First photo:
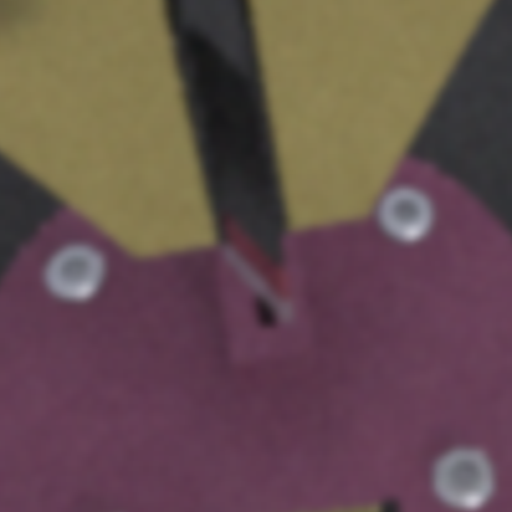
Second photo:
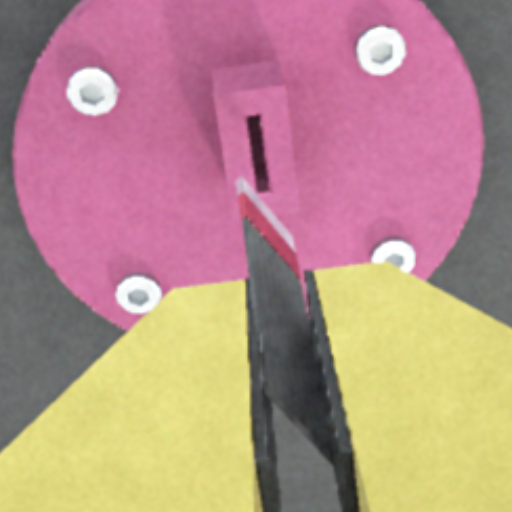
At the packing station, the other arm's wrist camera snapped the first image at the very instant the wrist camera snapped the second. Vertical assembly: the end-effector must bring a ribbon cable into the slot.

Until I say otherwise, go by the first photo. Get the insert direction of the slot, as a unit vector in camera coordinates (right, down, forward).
[-0.03, 0.51, 0.86]

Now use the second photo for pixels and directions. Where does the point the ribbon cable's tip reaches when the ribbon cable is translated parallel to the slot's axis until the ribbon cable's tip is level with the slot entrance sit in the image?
(260, 183)

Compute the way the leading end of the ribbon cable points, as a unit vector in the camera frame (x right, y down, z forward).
[-0.06, -0.38, 0.92]

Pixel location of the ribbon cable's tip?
(264, 208)

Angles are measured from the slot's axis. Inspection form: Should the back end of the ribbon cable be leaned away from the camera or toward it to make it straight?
The back end should be leaned 4° away from the camera.

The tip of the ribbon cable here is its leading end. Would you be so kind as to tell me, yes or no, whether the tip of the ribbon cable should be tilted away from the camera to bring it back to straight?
No

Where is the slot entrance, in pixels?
(258, 156)

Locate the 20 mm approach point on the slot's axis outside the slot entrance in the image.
(271, 245)

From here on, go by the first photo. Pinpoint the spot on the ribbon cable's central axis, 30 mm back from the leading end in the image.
(231, 114)

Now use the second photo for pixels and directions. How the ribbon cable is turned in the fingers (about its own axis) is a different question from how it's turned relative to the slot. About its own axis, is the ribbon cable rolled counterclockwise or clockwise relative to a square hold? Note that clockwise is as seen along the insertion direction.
counterclockwise

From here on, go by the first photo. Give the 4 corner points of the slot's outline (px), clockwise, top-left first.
(245, 237), (260, 234), (276, 325), (260, 328)

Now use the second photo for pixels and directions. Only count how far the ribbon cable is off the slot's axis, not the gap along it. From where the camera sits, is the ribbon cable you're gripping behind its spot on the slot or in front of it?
Behind

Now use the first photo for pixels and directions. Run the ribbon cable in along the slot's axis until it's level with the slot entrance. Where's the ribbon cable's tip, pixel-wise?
(264, 314)

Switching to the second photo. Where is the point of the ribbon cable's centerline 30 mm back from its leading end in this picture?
(291, 363)

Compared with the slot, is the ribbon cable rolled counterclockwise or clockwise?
counterclockwise

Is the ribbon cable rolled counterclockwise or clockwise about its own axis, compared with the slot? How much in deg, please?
counterclockwise, 29 deg

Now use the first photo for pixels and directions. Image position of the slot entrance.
(260, 280)

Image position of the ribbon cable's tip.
(259, 288)
